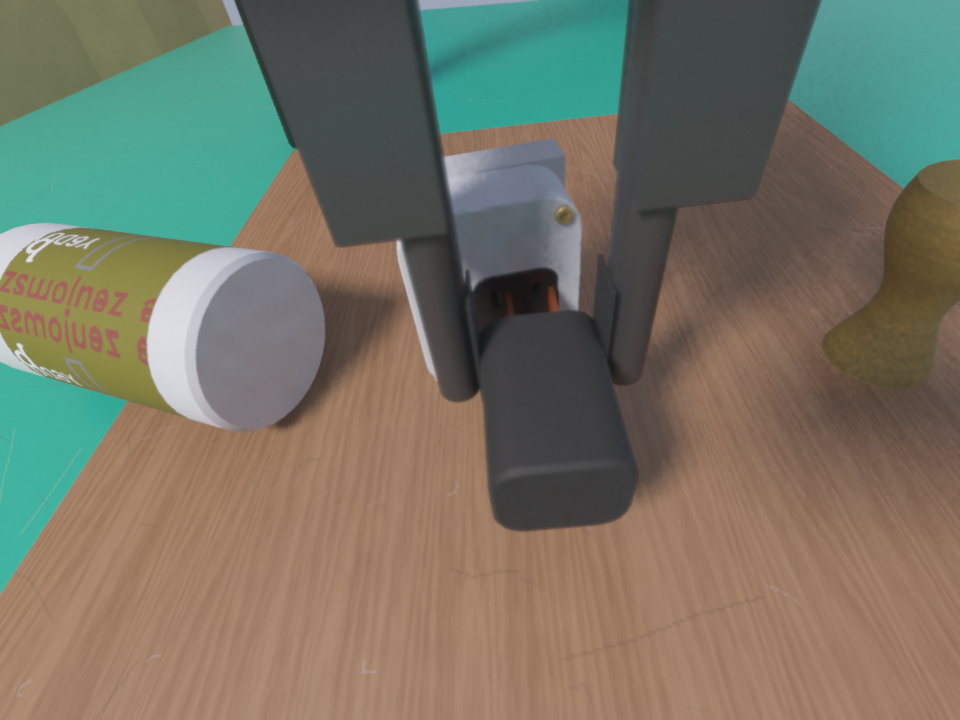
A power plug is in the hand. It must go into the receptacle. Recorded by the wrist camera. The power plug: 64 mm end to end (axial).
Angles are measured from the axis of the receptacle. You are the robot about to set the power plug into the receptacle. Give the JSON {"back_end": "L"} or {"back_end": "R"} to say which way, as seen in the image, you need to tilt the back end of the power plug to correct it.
{"back_end": "R"}
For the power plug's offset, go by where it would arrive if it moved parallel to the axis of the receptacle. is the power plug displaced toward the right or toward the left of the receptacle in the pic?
toward the right
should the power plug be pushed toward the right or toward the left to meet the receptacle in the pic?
toward the left
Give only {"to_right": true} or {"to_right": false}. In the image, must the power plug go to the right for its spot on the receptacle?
{"to_right": false}
